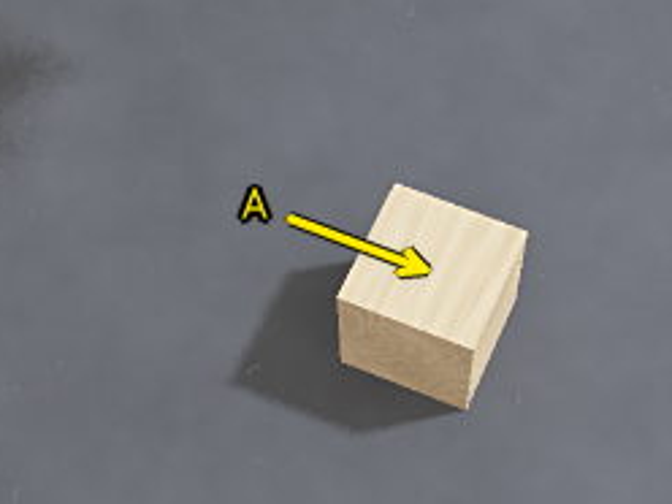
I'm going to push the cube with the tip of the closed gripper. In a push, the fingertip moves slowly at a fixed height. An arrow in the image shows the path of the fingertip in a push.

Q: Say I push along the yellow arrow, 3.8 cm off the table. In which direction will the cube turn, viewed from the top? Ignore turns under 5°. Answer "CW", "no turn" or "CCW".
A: CW
